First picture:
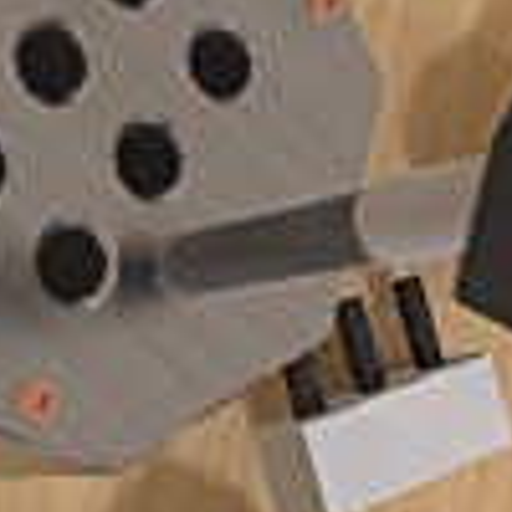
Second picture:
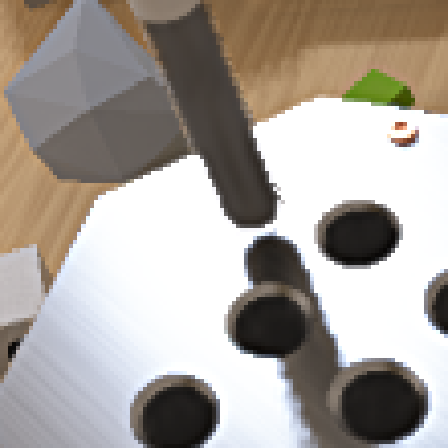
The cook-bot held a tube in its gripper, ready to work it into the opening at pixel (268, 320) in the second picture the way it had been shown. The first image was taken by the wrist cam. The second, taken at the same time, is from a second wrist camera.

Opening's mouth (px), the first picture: (153, 158)
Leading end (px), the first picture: (183, 266)
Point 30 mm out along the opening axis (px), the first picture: (304, 111)
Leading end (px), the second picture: (254, 214)
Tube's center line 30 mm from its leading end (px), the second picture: (186, 45)
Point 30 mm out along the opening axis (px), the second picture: (196, 151)
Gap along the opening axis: 4 mm
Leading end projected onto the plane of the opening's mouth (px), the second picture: (262, 233)
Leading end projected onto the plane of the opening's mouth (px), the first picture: (166, 269)
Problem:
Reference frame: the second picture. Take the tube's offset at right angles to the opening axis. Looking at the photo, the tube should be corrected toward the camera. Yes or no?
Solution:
Yes
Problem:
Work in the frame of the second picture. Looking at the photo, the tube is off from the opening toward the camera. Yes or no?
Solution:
No
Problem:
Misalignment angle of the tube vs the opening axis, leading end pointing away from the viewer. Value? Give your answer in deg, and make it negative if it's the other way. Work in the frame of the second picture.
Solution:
0
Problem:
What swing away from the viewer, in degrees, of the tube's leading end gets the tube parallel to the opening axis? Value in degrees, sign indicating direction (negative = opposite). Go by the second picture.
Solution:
0
